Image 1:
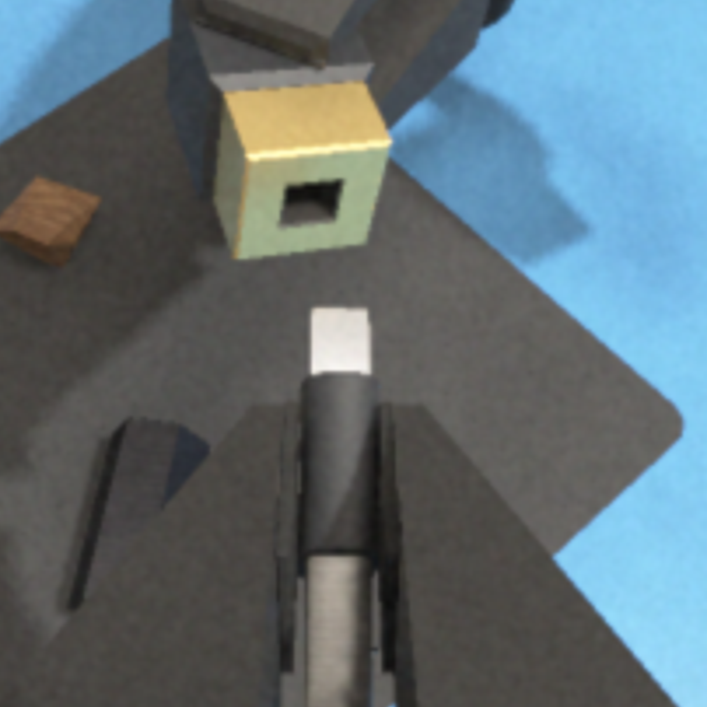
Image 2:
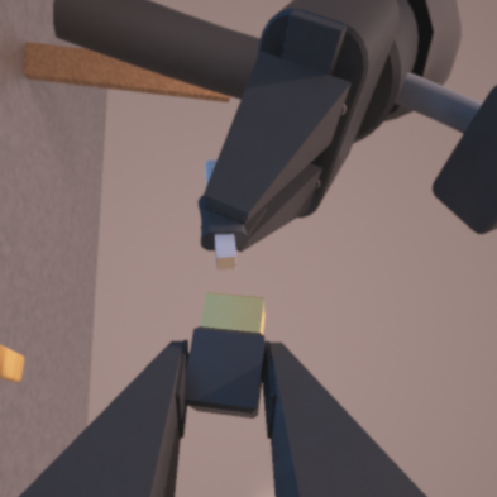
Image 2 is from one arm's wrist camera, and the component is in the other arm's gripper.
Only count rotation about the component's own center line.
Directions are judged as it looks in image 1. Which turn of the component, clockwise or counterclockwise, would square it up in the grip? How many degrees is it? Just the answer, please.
counterclockwise, 4°
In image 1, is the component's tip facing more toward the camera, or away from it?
away
